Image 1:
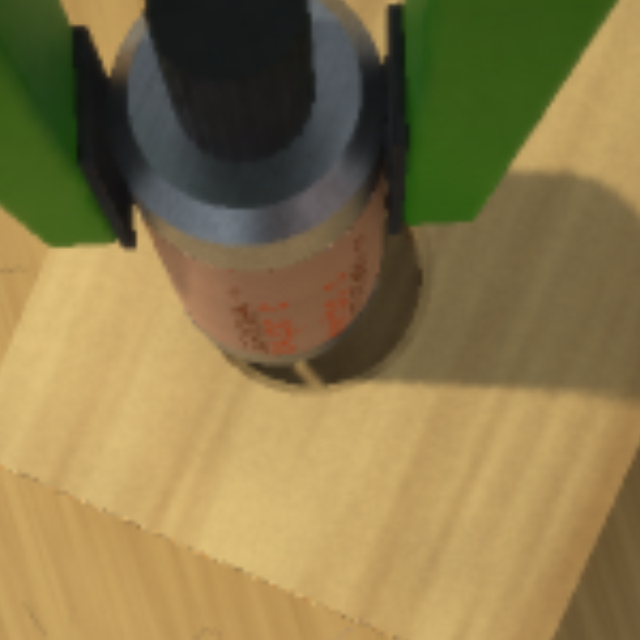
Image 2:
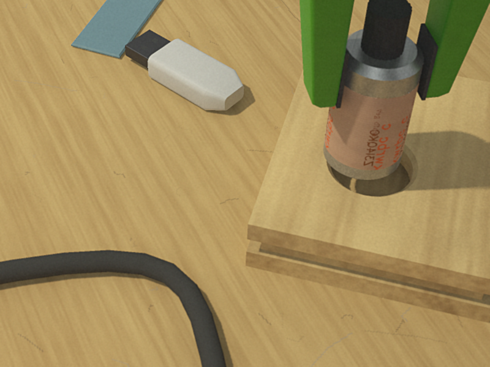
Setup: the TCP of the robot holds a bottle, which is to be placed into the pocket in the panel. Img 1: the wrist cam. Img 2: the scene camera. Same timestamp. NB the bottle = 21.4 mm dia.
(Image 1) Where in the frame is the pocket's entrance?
[312, 274]
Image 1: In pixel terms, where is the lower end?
[277, 267]
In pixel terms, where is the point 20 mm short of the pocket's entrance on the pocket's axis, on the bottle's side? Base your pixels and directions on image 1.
[300, 206]
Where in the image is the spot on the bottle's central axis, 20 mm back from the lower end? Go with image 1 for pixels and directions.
[262, 189]
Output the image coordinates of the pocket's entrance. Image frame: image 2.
[372, 163]
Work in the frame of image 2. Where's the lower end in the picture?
[360, 157]
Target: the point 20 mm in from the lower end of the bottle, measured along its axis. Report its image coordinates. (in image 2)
[371, 101]
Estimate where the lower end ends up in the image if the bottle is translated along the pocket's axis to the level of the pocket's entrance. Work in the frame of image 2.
[359, 163]
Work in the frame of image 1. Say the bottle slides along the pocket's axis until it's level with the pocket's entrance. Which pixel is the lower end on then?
[279, 274]
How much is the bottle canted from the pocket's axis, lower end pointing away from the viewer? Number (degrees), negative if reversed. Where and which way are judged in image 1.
-2
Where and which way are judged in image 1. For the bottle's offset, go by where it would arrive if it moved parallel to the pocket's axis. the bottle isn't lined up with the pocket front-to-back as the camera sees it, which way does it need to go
forward, toward the camera
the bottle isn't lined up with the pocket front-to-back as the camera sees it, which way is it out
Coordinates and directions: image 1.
back, away from the camera
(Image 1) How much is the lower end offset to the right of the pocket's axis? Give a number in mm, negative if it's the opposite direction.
-3.4
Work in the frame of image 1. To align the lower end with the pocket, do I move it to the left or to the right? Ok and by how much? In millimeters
3.4 mm right
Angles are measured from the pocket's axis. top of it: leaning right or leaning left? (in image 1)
right
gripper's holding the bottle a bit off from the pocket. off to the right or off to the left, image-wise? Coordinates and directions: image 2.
to the left
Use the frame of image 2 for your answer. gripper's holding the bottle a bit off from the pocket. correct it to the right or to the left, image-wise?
to the right
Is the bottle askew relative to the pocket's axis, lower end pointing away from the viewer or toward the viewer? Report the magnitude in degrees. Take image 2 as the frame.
2° toward
